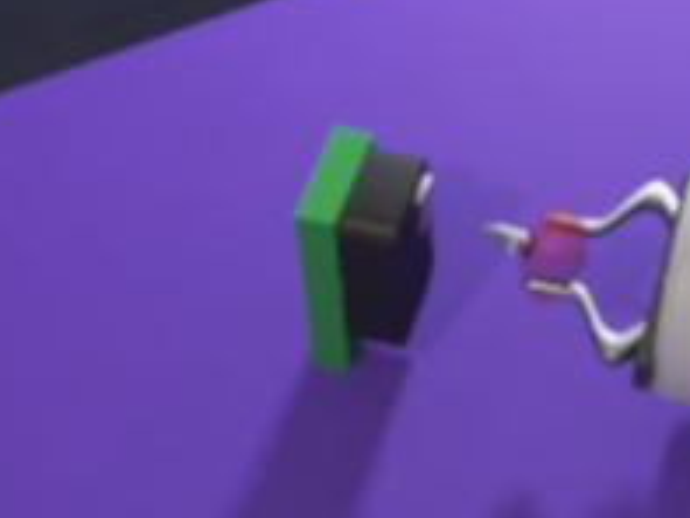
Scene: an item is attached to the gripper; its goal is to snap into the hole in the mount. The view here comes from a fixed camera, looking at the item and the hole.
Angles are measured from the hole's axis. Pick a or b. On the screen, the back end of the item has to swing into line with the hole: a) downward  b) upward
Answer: b

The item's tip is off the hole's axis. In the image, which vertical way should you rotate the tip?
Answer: Down

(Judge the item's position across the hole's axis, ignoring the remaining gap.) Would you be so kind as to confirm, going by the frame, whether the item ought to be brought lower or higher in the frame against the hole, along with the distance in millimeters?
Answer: Higher, 4.3 mm

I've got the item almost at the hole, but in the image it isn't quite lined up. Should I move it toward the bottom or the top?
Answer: top

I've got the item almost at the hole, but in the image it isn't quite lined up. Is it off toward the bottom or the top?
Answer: bottom
